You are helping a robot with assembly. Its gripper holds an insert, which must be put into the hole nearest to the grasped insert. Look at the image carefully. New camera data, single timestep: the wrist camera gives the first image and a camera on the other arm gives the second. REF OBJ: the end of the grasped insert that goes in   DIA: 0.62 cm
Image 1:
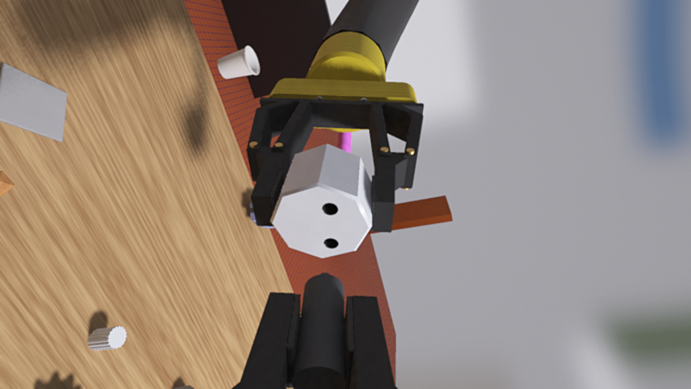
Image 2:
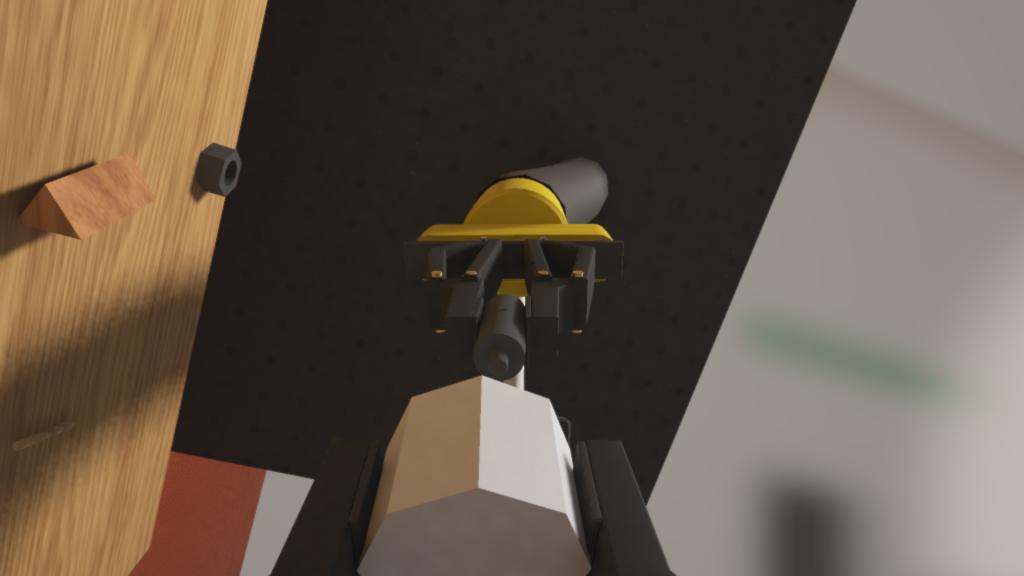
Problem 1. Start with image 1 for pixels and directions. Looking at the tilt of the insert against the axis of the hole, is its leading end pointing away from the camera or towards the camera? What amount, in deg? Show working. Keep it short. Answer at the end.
Leading end at (324, 277)
30 mm back along its center line: (321, 334)
If it were straight, that would be at (315, 343)
The difference has a component of 7.8 px towards the camera
At about 1.43 px/mm, that's 7.8 / 1.43 = 5.5 mm
Its tail end leans asin(5.5 / 30) = 11° that way, so its leading end points away from the camera
So: 11 degrees away

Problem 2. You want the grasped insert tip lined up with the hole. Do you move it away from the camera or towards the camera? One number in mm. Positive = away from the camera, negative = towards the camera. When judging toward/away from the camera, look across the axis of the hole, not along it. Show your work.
Leading end at (324, 277), hole at (331, 243)
Gap along the axis ≈ 24.7 mm
Pushed straight in, it lands at (330, 237)
Its miss has a component of 5.9 px towards the camera
Scale that way ≈ 1.4 px/mm
Offset = 5.9 / 1.4 = 4.2 mm
So: +4.2

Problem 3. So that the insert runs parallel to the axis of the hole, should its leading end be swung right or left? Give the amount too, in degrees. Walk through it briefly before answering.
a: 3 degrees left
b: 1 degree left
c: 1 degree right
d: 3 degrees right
Leading end at (324, 277)
30 mm back along its center line: (321, 334)
If it were straight, that would be at (315, 343)
The difference has a component of 4.8 px right
At about 2.74 px/mm, that's 4.8 / 2.74 = 1.8 mm
Its tail end leans asin(1.8 / 30) = 3° that way, so its leading end points left
So: d
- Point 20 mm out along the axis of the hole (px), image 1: (326, 275)
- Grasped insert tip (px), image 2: (497, 367)
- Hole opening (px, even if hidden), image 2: (499, 411)
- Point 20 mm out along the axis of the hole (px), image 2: (498, 365)
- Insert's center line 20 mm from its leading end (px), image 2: (501, 341)
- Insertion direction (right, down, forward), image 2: [0.05, 0.46, -0.88]
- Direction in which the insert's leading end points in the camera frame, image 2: [-0.02, 0.30, -0.95]
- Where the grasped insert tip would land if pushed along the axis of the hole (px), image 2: (498, 423)

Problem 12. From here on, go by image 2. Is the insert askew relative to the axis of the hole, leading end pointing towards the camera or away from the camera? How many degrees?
10 degrees towards

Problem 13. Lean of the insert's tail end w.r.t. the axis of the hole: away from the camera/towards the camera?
Away

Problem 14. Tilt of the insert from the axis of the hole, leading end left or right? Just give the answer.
Left

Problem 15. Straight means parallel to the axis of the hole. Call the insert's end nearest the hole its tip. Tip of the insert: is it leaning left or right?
Left.
